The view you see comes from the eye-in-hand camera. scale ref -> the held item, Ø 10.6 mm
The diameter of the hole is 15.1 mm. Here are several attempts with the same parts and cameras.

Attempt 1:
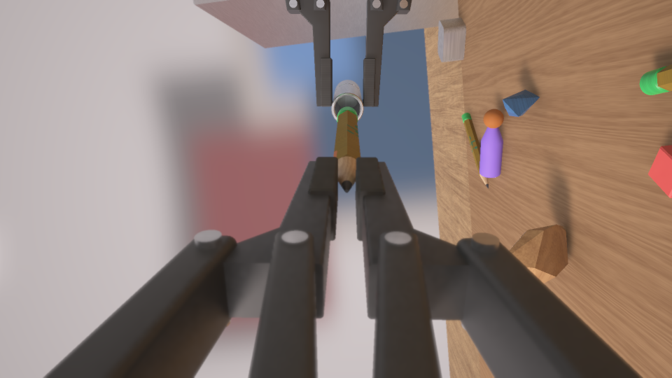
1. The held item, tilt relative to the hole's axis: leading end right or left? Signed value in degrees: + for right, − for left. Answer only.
0
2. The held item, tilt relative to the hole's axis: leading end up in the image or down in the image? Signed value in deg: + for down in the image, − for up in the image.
0
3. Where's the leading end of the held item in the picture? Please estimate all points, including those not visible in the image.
(347, 116)
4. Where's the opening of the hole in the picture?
(347, 109)

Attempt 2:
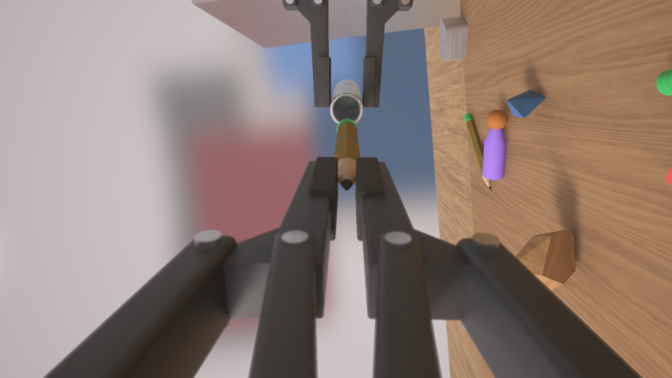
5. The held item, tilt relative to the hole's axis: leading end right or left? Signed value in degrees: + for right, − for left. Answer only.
0
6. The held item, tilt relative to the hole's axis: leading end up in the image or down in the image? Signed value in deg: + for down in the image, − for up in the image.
4
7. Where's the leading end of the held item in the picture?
(347, 128)
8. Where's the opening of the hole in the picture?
(346, 109)

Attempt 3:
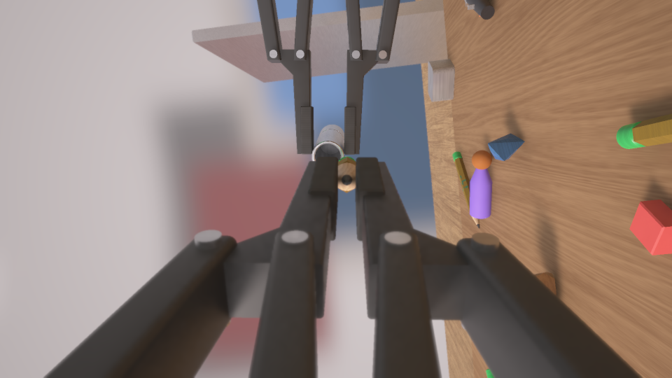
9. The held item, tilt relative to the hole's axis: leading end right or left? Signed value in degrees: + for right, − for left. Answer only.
0
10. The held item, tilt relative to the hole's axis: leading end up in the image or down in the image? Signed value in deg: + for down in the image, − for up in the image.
11
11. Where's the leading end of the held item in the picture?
(347, 166)
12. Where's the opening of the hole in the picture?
(327, 156)

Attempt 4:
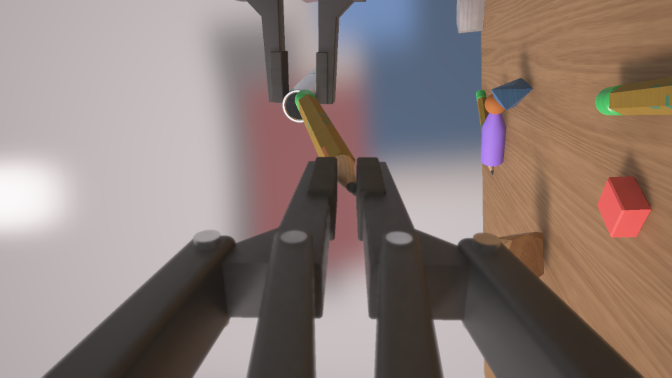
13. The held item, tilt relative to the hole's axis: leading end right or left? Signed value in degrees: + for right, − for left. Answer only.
-20
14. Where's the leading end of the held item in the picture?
(304, 99)
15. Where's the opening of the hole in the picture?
(298, 106)

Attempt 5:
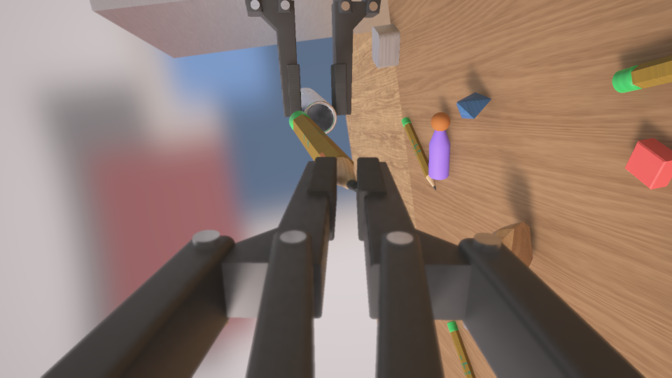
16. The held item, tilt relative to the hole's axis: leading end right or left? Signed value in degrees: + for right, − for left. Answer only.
-3
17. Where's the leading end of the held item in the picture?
(299, 120)
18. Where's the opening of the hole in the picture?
(319, 118)

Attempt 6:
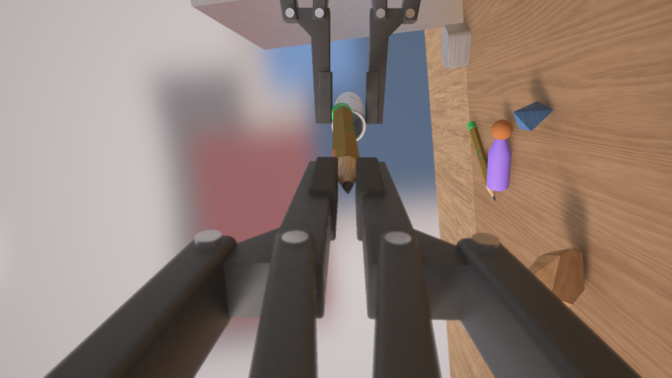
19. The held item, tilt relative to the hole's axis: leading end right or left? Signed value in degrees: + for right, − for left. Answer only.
-2
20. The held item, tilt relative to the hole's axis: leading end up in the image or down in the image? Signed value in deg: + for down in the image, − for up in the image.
-1
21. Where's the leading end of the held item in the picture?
(341, 112)
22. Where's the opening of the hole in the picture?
(348, 126)

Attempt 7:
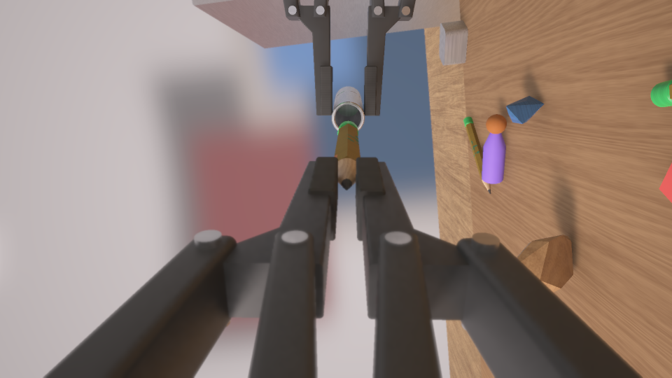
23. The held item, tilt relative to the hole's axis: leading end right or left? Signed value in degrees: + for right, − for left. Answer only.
0
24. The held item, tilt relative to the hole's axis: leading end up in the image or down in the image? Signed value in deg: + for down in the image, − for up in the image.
4
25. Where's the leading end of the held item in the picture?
(348, 130)
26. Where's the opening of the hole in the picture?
(348, 118)

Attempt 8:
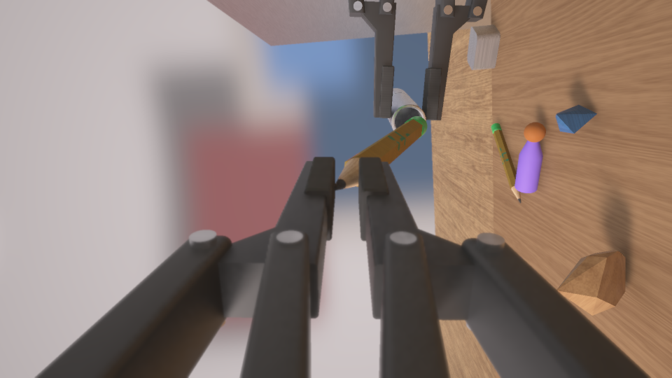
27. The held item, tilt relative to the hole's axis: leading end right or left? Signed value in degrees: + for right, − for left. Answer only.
21
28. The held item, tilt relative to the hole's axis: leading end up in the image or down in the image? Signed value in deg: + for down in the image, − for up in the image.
2
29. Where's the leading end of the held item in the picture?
(417, 126)
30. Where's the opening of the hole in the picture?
(408, 121)
